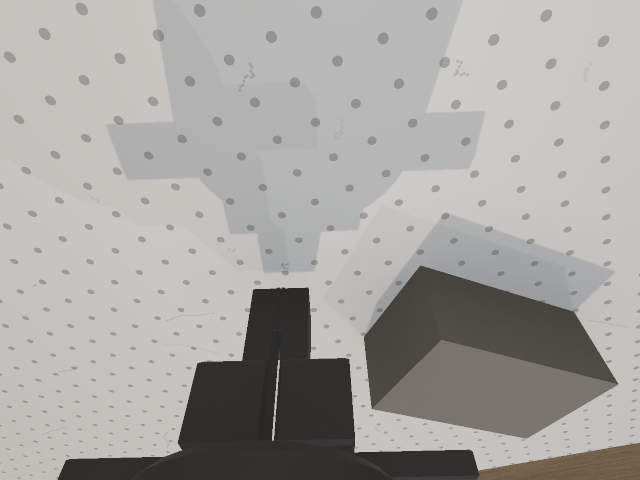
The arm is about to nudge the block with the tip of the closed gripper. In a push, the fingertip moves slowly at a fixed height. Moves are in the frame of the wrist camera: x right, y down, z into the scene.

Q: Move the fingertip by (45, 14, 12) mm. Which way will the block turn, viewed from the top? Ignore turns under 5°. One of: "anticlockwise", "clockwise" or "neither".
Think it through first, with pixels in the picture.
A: The push goes from (283, 303) to (412, 335).
In the picture, it goes mostly right.
The center of mass is at (477, 358). Projected to the push's height, it's at (475, 351).
The push's line passes through the center of mass.
Pushing right, through the center of mass, slides it with almost no turn.
Answer: neither

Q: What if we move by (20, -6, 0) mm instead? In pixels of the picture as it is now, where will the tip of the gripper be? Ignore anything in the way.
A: (342, 285)

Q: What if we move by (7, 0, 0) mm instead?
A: (304, 303)
